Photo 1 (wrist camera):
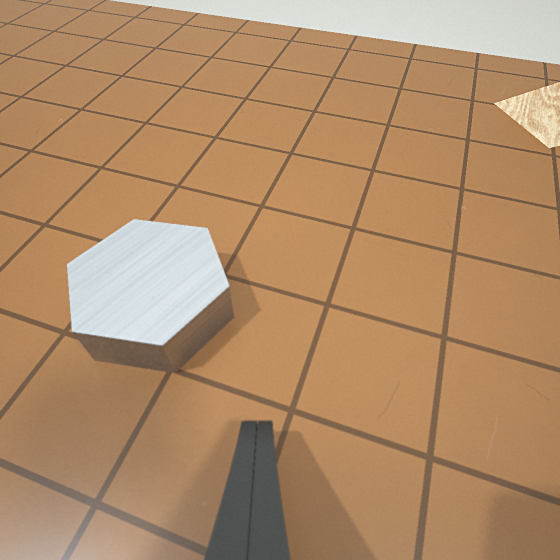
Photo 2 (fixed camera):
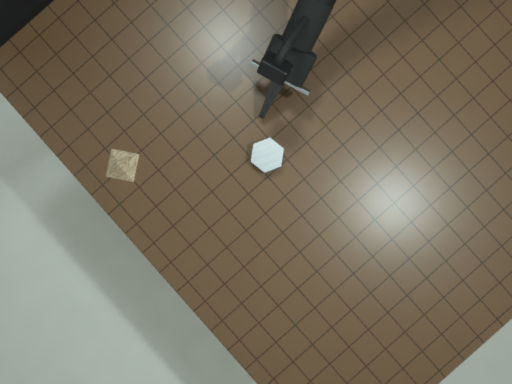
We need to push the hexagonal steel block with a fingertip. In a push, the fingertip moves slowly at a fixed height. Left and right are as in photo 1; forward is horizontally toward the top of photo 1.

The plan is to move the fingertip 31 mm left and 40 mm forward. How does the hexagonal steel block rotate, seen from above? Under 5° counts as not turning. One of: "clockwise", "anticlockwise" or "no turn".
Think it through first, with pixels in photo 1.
The push goes from [257, 428] to [171, 311].
In photo 1, it goes mostly up.
The center of mass is at [153, 291]. Projected to the push's height, it's at [151, 286].
The push's line passes through the center of mass.
Pushing up, through the center of mass, slides it with almost no turn.
Answer: no turn

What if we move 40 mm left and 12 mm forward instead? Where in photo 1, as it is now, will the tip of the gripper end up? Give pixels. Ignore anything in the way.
[125, 387]
